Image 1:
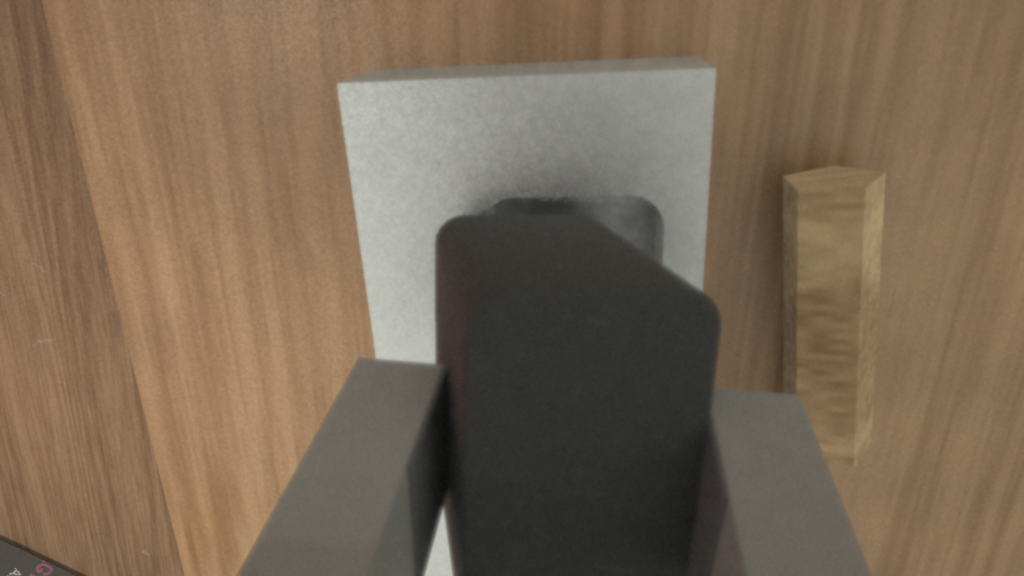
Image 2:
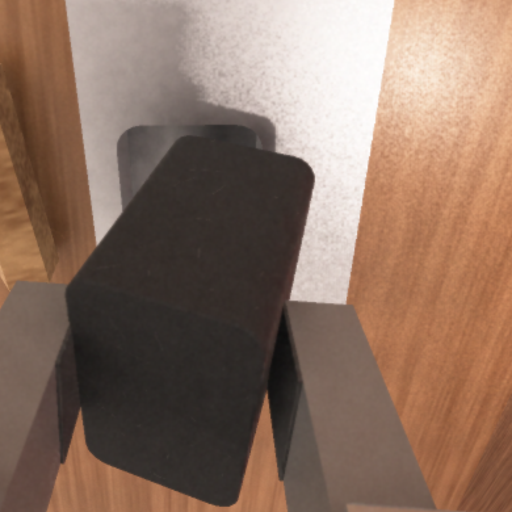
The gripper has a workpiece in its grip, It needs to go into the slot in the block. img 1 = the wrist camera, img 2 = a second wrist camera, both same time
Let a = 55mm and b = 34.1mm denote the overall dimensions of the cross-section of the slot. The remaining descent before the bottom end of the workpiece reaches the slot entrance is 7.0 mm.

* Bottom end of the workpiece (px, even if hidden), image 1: [518, 349]
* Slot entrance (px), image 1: [573, 330]
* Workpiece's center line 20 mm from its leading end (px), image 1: [540, 394]
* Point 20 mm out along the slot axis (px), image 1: [569, 381]
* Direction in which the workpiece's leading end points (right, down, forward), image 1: [-0.18, -0.29, 0.94]
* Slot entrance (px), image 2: [190, 226]
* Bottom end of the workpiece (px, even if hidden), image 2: [232, 240]
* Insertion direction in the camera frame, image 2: [0.05, -0.49, 0.87]
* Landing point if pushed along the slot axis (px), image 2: [231, 224]
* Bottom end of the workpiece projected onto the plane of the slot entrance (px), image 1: [522, 333]
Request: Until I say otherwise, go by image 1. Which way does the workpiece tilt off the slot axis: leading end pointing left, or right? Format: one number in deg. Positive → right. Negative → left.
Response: -16
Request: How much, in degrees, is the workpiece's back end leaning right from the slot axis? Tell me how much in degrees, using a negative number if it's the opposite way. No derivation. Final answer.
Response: 16
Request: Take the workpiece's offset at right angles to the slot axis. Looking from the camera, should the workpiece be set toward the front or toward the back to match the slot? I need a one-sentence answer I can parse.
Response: It should be set toward the front.
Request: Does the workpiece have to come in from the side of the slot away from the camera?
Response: Yes
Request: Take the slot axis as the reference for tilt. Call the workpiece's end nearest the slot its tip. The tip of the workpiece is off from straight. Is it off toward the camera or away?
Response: away
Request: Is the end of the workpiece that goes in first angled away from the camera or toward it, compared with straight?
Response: away
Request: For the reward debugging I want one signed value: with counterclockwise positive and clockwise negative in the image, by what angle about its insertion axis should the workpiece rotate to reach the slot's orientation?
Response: 5°
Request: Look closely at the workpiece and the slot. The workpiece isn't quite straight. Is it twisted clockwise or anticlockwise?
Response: clockwise
